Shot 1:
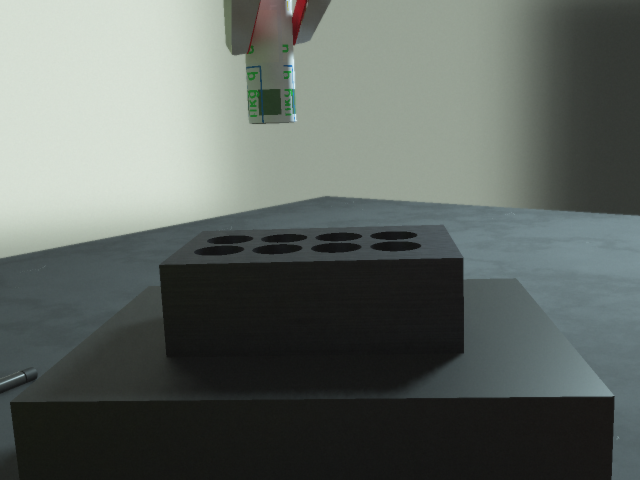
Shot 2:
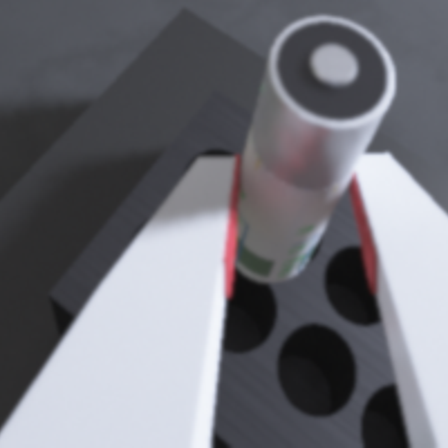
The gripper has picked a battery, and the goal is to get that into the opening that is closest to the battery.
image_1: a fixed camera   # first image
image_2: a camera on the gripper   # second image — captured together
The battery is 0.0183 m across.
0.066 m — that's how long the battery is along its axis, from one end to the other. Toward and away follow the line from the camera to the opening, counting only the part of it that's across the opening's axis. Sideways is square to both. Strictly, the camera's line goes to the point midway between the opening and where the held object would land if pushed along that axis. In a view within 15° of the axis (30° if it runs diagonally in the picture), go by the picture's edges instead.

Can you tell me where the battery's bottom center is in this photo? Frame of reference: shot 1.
[272, 123]
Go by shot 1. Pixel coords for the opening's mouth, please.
[277, 249]
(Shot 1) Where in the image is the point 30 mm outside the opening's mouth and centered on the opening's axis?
[273, 173]
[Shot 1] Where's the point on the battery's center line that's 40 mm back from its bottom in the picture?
[267, 15]
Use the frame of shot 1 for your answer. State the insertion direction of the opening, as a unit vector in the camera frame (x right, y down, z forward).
[0.04, 0.98, 0.18]
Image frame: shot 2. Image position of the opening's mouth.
[238, 308]
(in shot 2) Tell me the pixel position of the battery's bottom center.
[268, 235]
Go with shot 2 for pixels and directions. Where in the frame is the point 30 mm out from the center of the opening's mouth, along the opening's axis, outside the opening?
[253, 268]
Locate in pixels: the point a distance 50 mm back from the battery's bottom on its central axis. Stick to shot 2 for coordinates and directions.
[313, 118]
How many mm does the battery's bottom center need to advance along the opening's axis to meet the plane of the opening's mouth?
49.5 mm
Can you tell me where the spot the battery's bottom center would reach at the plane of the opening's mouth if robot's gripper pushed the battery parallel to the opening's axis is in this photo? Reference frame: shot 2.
[241, 307]
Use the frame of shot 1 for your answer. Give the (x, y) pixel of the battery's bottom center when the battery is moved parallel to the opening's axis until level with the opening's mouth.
[278, 248]
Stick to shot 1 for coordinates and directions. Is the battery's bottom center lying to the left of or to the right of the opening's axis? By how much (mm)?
right, 0.6 mm
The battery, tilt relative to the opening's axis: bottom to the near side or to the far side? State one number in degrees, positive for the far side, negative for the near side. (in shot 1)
-0.1
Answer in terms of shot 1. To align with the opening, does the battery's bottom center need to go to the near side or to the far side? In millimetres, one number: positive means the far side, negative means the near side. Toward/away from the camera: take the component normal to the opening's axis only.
-0.7
